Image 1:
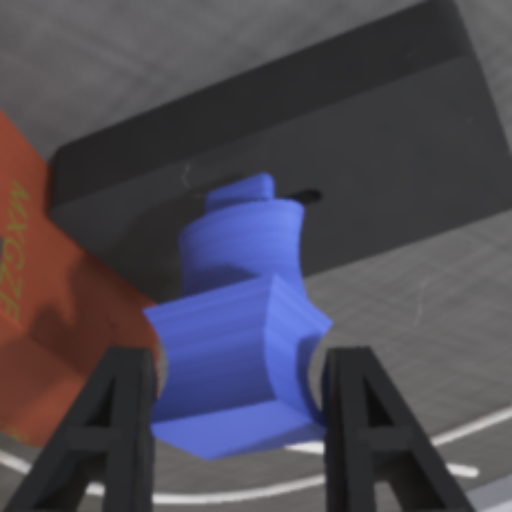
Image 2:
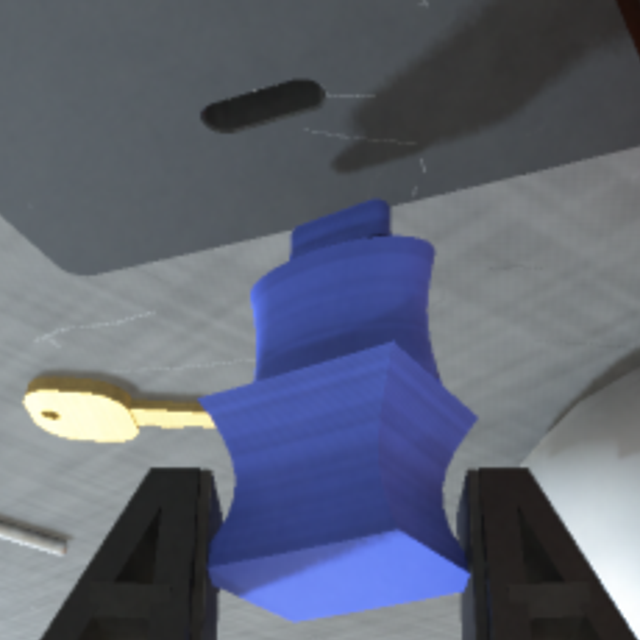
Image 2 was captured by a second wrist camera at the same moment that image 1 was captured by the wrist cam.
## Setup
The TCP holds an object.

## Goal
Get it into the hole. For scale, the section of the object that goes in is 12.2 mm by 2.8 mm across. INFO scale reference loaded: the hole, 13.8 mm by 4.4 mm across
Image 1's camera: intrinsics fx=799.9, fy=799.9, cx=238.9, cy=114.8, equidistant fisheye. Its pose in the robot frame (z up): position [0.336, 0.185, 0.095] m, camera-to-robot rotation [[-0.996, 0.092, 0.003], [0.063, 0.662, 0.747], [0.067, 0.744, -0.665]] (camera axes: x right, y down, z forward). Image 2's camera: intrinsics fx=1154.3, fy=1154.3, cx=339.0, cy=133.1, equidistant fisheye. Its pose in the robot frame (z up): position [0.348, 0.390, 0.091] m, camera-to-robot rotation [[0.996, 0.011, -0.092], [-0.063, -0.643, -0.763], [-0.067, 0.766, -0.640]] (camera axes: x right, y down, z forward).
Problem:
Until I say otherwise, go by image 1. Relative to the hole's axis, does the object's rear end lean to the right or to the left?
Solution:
Left
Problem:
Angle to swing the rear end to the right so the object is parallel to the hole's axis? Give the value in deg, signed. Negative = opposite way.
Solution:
4
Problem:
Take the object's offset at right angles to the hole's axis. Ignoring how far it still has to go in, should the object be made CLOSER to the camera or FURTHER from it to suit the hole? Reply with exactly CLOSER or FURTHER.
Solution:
FURTHER
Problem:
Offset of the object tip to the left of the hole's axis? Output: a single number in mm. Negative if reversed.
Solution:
7.2
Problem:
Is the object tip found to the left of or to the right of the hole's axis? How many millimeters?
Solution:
7.2 mm left
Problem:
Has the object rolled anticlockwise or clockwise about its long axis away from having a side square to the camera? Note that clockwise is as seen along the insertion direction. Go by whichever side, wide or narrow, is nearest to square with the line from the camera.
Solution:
Anticlockwise
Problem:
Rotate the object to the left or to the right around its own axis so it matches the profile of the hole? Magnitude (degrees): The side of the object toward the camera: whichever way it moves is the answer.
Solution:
5 degrees right
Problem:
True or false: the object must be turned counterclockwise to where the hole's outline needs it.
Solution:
False
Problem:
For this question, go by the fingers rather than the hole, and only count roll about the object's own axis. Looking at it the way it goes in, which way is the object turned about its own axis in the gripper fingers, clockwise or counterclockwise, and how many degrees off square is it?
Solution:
31° counterclockwise
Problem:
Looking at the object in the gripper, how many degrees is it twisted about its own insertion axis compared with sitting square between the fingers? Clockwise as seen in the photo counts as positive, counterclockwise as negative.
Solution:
-31°
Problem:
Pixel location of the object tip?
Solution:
(238, 187)
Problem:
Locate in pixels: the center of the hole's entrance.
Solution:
(284, 206)
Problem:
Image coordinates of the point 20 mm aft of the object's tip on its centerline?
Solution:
(238, 298)
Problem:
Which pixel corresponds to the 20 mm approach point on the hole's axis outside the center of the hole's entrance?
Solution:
(296, 305)
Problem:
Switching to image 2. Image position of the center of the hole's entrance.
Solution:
(262, 107)
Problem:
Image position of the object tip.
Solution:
(340, 219)
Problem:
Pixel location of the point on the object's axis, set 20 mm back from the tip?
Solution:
(340, 381)
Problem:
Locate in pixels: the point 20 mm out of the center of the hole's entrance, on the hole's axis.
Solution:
(239, 269)
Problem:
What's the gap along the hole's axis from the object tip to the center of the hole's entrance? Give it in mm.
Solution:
4.6 mm
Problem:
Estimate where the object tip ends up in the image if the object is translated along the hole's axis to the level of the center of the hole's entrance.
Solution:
(342, 185)
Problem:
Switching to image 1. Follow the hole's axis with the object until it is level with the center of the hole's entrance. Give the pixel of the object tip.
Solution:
(237, 164)
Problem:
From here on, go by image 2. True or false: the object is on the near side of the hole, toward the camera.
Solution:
False
